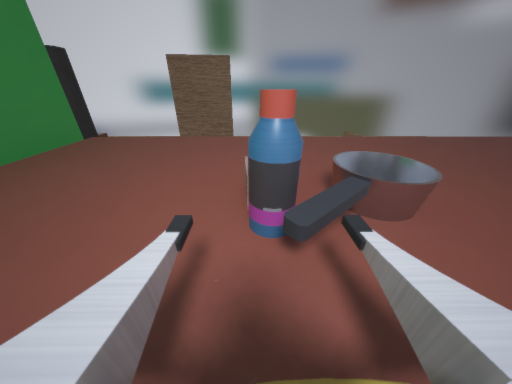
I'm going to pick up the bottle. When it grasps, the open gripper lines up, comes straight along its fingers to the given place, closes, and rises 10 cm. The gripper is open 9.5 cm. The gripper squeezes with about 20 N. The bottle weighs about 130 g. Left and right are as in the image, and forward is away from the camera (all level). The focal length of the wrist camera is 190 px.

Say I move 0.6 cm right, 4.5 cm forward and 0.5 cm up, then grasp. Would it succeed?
No.

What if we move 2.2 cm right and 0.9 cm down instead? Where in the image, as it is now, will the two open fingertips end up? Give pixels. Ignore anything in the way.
(228, 230) and (371, 230)

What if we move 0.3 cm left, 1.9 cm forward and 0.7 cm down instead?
(197, 211) and (325, 211)

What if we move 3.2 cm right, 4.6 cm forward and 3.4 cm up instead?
(246, 146) and (370, 147)

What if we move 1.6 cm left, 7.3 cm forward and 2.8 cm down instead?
(202, 198) and (292, 198)
